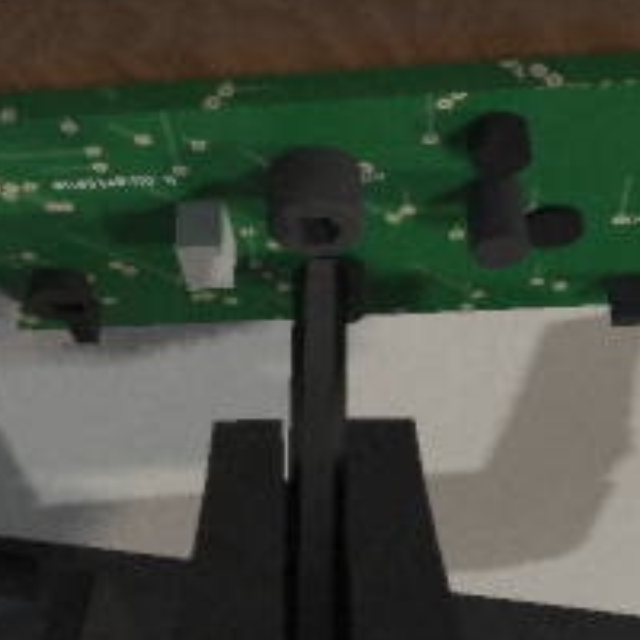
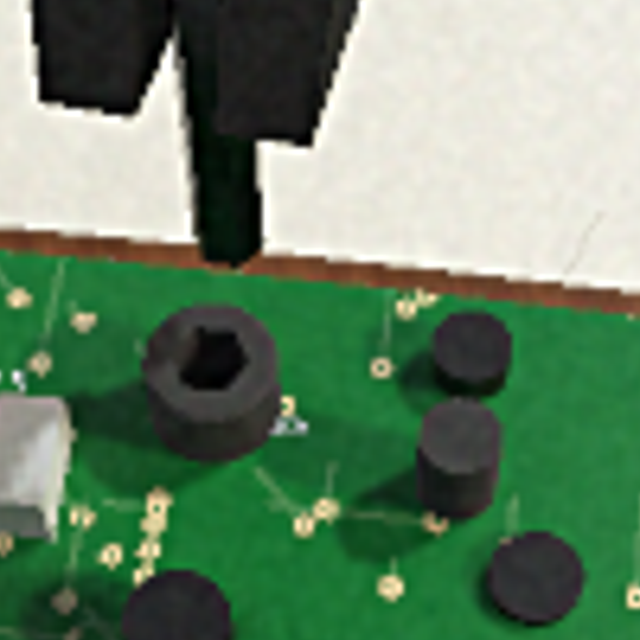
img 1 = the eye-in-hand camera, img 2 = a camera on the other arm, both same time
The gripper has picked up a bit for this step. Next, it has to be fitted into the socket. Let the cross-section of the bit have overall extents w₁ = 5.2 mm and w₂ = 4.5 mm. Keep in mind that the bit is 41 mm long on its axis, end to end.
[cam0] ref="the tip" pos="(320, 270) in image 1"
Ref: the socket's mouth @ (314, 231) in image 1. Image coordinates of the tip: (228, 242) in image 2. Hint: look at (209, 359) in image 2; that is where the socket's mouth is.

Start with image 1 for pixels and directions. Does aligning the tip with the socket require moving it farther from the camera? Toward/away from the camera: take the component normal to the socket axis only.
yes
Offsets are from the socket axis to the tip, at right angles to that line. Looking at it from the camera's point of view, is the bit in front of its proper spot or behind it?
front
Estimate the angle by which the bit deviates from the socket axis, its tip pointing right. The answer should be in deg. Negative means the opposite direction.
1
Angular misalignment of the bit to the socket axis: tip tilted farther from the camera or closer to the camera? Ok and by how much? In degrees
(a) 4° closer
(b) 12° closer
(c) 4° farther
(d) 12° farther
c
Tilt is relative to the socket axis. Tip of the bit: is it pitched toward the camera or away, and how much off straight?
Away, 4°
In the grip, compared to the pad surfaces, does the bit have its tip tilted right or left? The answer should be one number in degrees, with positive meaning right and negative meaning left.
2
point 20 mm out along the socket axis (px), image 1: (314, 407)
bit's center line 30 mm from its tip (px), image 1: (315, 565)
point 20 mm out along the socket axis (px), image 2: (190, 210)
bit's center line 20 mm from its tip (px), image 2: (212, 58)
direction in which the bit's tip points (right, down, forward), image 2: [0.02, 0.47, 0.88]
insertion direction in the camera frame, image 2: [0.01, 0.42, 0.91]
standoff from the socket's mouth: 7.9 mm
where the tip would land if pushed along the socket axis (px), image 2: (234, 299)
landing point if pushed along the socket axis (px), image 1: (320, 202)
